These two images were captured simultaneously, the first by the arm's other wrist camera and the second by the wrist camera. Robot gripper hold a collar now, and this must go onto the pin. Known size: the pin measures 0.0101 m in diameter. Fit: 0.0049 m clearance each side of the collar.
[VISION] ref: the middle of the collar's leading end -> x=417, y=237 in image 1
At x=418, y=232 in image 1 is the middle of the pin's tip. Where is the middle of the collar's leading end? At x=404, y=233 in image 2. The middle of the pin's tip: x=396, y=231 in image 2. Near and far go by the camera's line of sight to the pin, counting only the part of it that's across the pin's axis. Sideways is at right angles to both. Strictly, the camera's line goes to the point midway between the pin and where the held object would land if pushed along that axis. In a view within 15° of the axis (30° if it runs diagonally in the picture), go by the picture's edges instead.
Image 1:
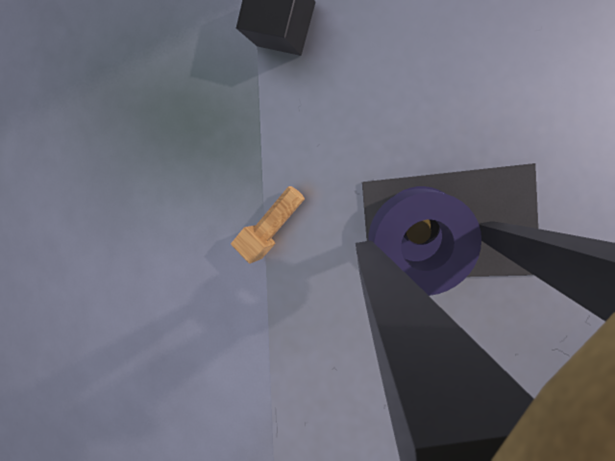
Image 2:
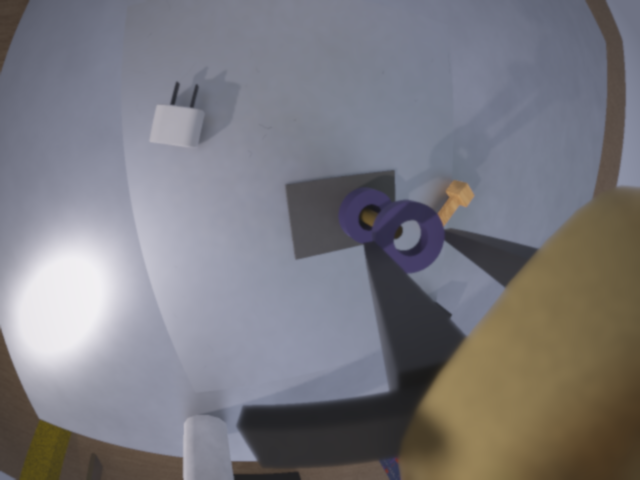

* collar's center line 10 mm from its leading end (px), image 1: x=425, y=243
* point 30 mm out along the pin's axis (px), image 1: x=416, y=240
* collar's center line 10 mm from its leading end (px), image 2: x=409, y=237
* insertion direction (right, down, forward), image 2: [-0.32, -0.31, 0.90]
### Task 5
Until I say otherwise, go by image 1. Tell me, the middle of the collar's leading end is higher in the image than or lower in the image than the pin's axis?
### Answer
lower
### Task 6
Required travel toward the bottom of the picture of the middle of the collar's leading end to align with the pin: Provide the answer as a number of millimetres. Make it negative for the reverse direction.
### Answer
-1.5
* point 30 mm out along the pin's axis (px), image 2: x=426, y=248
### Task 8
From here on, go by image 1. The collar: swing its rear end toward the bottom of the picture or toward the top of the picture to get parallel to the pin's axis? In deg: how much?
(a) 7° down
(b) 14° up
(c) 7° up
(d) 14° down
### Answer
c
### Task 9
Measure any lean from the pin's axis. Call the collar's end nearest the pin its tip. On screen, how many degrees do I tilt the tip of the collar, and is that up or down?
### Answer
7°, down
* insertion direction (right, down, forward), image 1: [0.32, -0.10, 0.94]
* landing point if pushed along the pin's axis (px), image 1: x=417, y=235
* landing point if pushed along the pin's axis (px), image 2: x=396, y=229
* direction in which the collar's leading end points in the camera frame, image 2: [0.00, -0.22, 0.98]
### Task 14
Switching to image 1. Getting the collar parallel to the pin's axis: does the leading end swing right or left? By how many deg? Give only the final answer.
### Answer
right, 18°
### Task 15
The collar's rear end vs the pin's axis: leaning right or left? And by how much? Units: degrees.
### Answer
right, 18°
